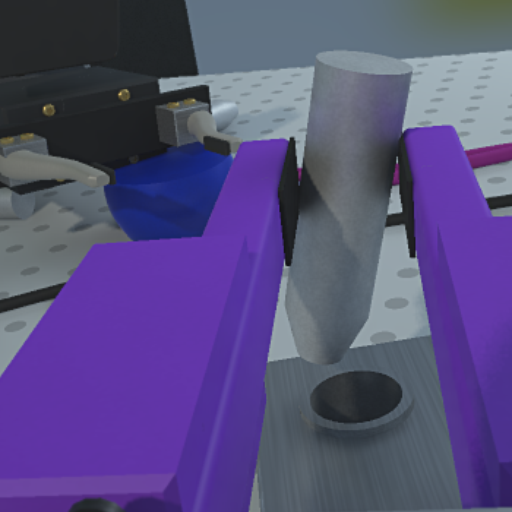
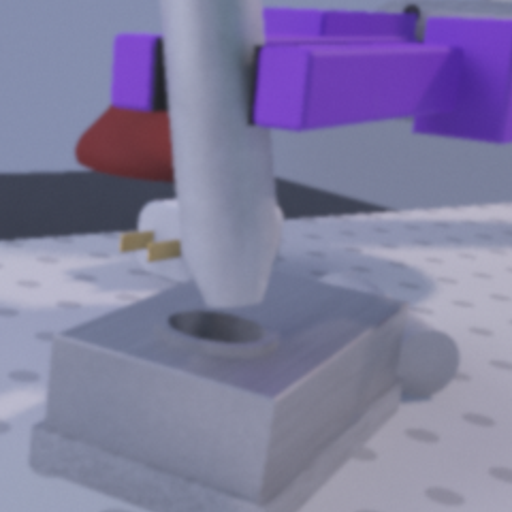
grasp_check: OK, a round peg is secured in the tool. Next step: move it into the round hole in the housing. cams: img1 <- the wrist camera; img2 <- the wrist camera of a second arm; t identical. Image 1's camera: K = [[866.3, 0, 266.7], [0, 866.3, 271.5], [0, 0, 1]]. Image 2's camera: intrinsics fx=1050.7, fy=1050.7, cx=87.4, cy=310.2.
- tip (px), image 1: [320, 351]
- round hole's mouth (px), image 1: [355, 395]
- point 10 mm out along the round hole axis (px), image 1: [350, 356]
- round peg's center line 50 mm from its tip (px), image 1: [353, 137]
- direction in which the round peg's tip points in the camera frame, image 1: [-0.10, 0.89, 0.44]
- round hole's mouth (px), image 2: [217, 326]
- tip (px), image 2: [234, 302]
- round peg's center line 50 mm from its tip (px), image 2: [213, 39]
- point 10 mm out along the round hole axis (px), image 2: [223, 279]
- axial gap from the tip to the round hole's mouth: 8 mm
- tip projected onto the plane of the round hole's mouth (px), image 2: [228, 342]
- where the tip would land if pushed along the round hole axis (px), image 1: [324, 382]
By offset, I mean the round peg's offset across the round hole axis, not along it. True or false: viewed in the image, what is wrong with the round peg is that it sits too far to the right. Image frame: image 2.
True
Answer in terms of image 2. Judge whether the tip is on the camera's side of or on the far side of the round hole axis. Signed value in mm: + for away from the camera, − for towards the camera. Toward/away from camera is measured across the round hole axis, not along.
-9
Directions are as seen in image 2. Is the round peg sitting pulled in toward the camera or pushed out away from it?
Pulled in toward the camera, 9 mm.
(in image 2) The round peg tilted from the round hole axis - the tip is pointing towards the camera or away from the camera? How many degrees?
towards, 8 degrees
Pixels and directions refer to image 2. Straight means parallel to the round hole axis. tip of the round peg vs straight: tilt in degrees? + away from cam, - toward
-8°
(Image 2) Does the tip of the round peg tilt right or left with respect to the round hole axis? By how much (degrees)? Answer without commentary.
right, 12 degrees
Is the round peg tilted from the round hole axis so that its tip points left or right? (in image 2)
right
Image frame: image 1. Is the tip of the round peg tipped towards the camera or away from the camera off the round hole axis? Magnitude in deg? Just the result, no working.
away, 1 degree
